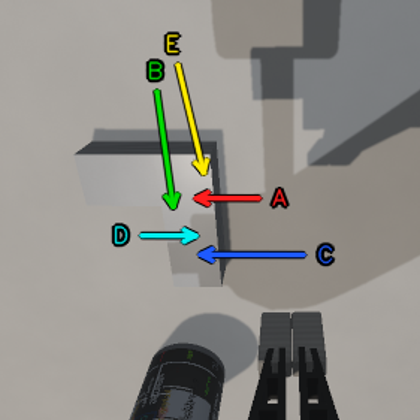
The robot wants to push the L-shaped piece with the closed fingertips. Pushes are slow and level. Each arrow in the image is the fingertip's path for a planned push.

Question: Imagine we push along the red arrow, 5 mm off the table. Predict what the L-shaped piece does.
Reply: It slides along with almost no turn.

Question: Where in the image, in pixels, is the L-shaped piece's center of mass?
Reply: (172, 203)

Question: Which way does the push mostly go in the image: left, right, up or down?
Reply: left

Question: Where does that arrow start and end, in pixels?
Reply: From (259, 198) to (196, 198)
